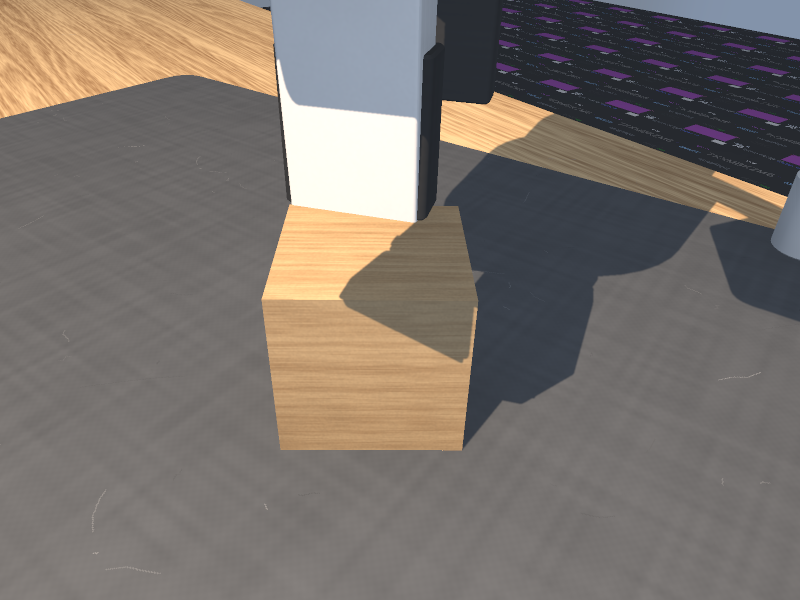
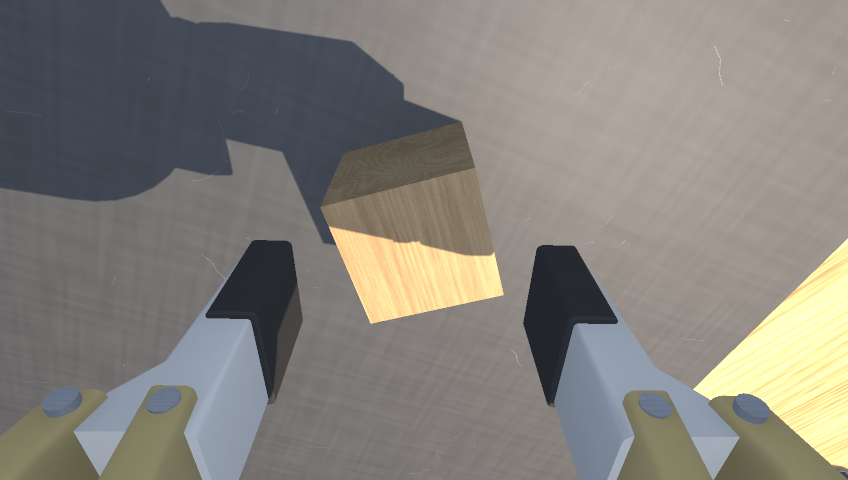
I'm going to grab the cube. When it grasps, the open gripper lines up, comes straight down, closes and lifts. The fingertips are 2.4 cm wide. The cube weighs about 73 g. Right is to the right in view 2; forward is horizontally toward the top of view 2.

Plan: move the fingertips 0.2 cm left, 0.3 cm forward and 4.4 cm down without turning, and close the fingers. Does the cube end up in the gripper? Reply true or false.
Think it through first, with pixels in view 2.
Open fingertips: (320, 201) and (497, 204)
Their height above the table: 3.6 cm
Way in: clear.
The fingers overlap it by 1.4 cm from their tips.
Width at the pads: 5.5 cm
Once gripped, the pads press on it about 10° from head-on.
Weight: about 73 g
Center of mass: (417, 219), 1.3 cm horizontally from the middle of where it's gripped
The pads can hold that.
Answer: true
